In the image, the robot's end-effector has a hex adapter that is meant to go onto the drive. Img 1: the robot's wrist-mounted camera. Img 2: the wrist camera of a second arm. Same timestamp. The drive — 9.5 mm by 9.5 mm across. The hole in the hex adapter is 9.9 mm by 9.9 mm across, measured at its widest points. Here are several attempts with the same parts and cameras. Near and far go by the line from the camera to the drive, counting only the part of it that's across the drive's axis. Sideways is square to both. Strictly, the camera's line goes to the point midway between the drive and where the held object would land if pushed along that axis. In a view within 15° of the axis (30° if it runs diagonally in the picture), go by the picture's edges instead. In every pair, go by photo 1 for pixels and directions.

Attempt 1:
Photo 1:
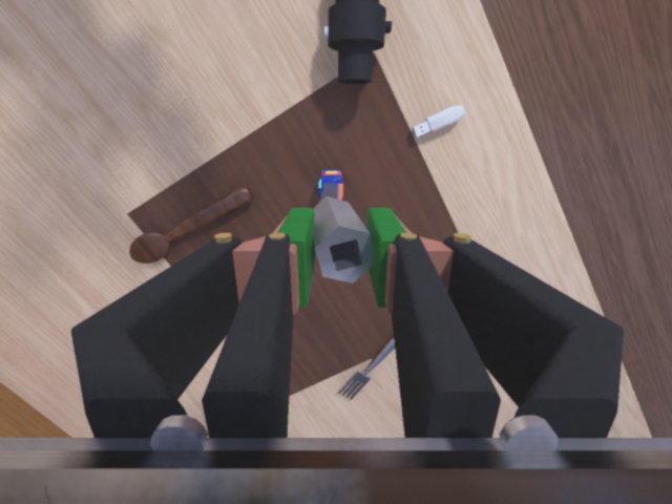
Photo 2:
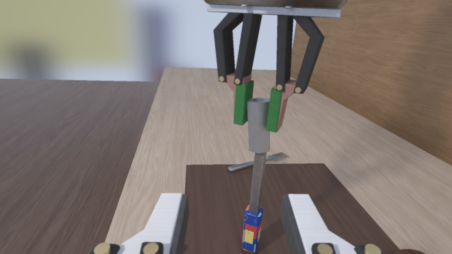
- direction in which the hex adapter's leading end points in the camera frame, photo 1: [-0.12, -0.35, 0.93]

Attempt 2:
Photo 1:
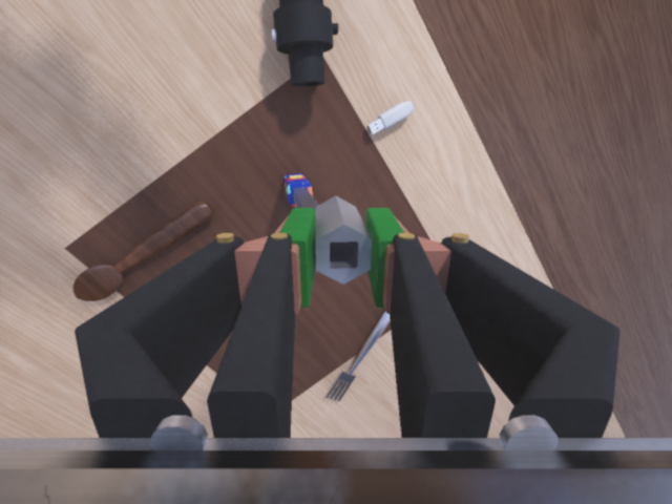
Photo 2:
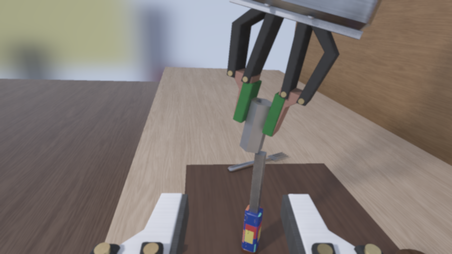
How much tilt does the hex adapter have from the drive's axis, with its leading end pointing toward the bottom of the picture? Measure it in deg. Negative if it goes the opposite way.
-1
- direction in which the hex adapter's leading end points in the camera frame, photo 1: [-0.06, -0.34, 0.94]

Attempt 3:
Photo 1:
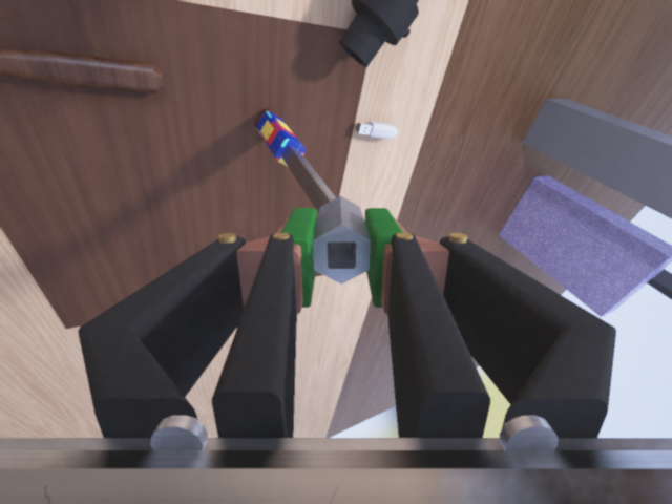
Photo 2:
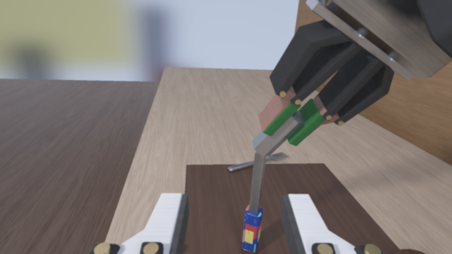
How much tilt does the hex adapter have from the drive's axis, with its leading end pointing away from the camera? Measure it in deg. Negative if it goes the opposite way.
33
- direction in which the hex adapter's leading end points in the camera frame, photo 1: [0.00, -0.34, 0.94]

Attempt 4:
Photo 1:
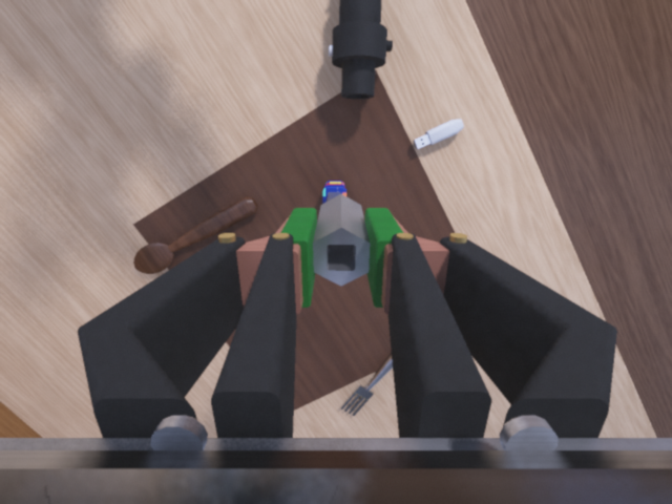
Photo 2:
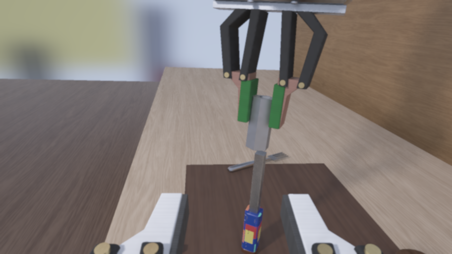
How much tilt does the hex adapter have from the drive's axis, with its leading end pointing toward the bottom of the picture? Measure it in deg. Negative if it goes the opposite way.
-6
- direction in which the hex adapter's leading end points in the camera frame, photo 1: [0.01, -0.38, 0.92]

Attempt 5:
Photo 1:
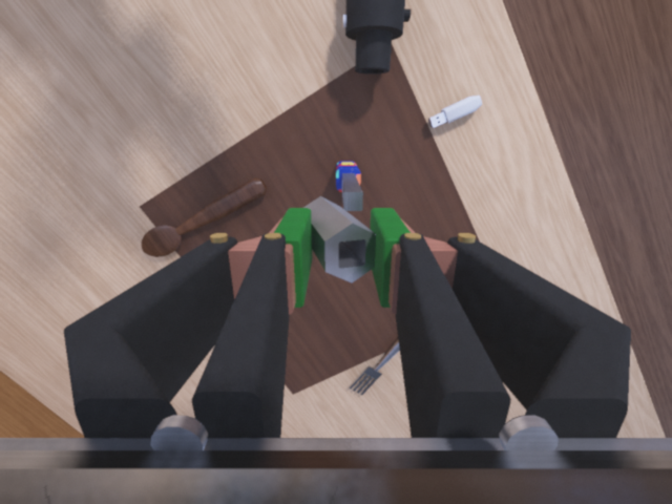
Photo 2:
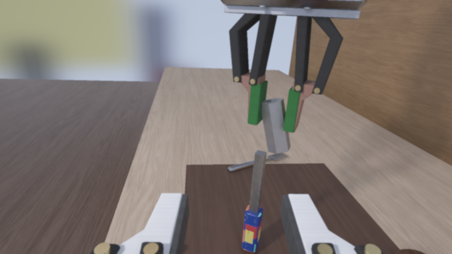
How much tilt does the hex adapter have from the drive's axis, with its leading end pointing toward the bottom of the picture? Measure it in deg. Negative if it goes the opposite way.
0
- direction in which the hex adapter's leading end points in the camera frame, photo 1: [-0.27, -0.32, 0.91]

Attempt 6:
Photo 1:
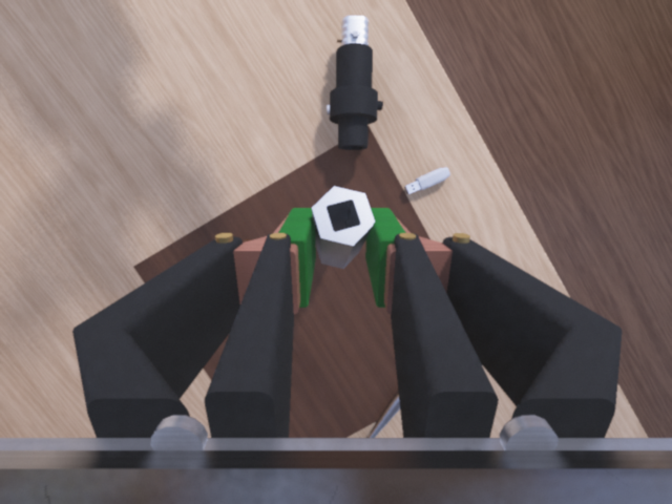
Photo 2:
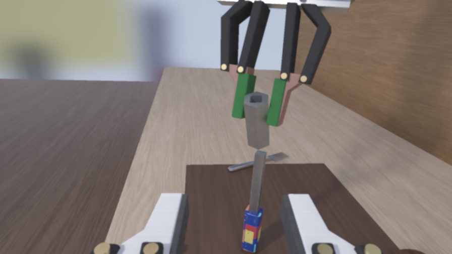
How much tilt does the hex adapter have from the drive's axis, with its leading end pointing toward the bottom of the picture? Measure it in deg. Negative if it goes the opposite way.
22
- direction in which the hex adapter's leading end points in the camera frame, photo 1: [-0.05, 0.25, 0.97]
